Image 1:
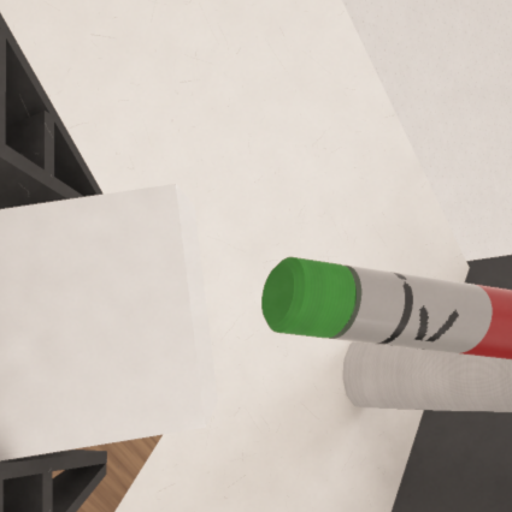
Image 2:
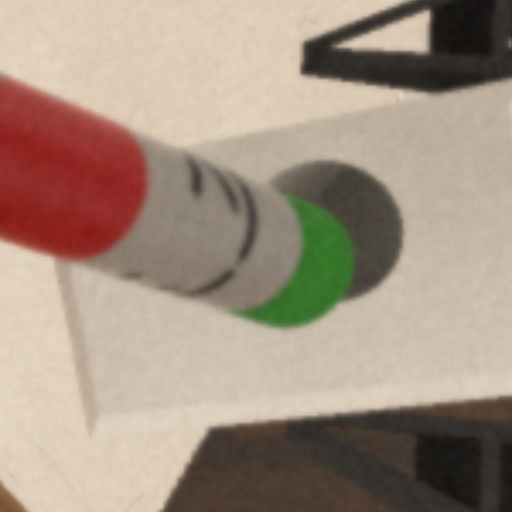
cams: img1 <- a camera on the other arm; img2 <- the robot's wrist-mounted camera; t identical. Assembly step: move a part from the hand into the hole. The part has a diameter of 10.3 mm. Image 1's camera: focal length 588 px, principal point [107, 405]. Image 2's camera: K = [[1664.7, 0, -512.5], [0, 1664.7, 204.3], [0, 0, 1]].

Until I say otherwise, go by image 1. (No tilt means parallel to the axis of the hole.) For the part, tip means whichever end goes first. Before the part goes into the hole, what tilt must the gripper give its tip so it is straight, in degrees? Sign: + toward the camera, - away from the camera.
-12°
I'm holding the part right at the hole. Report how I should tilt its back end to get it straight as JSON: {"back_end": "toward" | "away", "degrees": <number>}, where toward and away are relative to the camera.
{"back_end": "toward", "degrees": 12}
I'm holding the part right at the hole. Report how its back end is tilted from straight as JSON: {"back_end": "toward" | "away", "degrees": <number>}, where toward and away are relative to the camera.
{"back_end": "away", "degrees": 12}
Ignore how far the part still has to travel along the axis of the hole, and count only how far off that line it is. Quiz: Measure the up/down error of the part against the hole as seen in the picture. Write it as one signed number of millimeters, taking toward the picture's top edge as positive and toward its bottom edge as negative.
+2.4 mm
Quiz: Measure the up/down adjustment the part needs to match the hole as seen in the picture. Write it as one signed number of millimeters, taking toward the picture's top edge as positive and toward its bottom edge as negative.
-2.4 mm
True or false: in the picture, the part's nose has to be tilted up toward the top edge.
False
